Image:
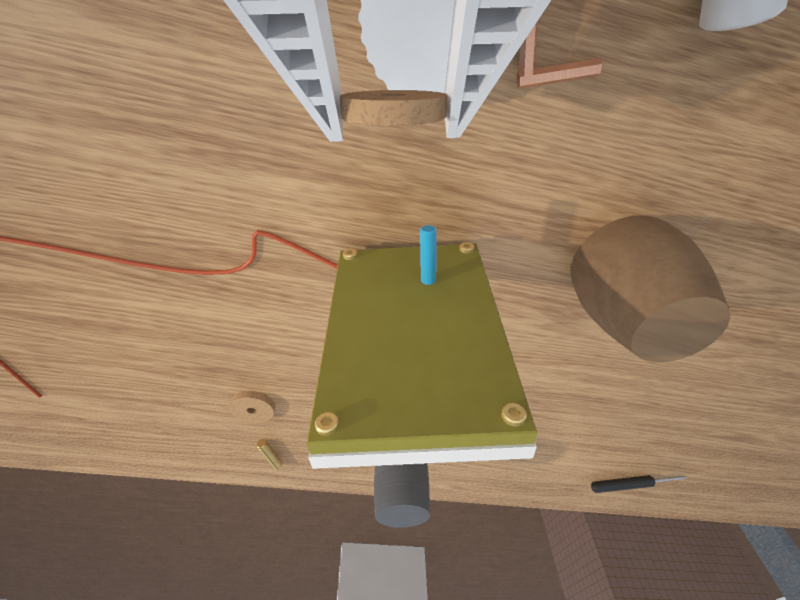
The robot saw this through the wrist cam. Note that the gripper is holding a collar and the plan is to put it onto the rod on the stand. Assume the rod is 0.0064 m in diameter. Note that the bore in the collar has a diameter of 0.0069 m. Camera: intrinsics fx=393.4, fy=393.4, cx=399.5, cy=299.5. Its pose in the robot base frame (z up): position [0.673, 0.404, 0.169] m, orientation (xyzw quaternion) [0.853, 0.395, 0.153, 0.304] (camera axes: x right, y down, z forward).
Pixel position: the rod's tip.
[428, 228]
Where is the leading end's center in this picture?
[394, 117]
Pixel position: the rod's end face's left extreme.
[421, 228]
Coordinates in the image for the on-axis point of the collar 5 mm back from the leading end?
[393, 97]
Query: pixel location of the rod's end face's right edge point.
[434, 228]
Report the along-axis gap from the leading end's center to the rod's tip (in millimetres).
44.3 mm
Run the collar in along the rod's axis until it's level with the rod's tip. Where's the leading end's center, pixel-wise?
[401, 248]
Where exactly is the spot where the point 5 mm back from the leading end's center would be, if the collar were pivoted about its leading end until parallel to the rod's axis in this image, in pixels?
[392, 98]
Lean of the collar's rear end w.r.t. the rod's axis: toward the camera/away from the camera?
Away
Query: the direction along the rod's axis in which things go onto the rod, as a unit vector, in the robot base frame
[0.80, -0.60, 0.00]
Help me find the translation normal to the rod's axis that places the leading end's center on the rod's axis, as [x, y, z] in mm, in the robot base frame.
[6.3, 8.5, -13.5]
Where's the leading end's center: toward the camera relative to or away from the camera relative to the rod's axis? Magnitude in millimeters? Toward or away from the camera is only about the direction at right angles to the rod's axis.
Toward, 13.9 mm
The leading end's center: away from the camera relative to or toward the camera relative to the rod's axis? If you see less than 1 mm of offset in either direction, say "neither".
Toward
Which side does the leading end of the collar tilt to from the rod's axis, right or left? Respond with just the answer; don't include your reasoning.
Left
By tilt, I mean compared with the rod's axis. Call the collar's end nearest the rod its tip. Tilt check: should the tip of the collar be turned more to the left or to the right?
right
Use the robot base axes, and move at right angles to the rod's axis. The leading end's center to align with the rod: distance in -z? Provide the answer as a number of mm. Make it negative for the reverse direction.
13.5
